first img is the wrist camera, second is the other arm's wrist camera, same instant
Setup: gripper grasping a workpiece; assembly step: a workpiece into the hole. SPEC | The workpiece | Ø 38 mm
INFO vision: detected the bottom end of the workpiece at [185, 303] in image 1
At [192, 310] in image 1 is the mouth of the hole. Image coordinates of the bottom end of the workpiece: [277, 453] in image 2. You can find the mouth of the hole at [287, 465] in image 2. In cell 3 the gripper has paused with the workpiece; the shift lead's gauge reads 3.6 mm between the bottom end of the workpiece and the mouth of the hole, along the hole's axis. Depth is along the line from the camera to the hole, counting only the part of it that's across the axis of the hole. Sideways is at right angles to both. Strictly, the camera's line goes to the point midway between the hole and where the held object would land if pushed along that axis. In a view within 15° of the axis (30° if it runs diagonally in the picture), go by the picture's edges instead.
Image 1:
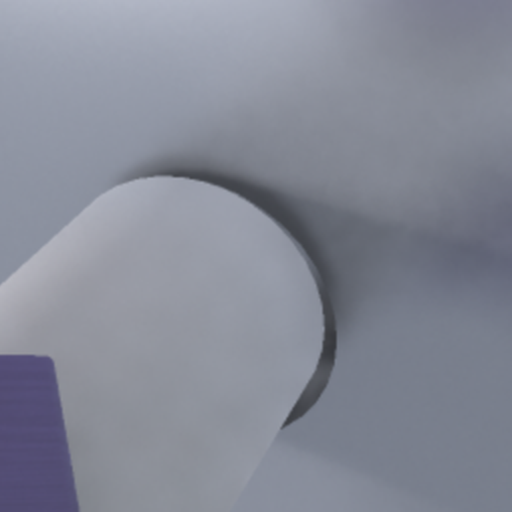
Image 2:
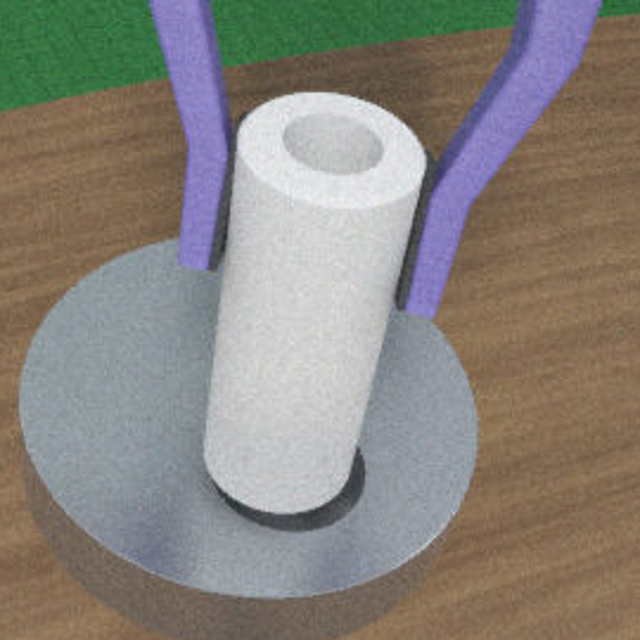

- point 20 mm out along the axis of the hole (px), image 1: [128, 380]

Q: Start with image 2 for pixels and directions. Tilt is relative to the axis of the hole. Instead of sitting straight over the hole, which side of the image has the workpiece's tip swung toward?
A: Right

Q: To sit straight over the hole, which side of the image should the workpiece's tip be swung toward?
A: Left
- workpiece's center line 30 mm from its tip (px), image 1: [93, 415]

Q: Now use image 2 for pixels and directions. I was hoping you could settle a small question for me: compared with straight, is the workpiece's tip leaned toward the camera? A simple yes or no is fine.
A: Yes

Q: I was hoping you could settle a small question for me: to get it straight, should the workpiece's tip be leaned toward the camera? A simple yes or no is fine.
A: No
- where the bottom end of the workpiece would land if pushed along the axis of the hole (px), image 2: [275, 461]
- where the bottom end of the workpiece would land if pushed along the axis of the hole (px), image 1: [196, 292]
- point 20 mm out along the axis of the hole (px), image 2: [299, 417]

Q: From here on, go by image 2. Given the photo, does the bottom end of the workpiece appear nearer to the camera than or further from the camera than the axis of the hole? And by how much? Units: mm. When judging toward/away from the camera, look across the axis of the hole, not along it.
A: further, 0.1 mm
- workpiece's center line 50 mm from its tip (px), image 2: [302, 315]

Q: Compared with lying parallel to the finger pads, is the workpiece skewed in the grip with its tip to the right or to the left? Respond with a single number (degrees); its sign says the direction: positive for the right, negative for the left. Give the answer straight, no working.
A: 1.9
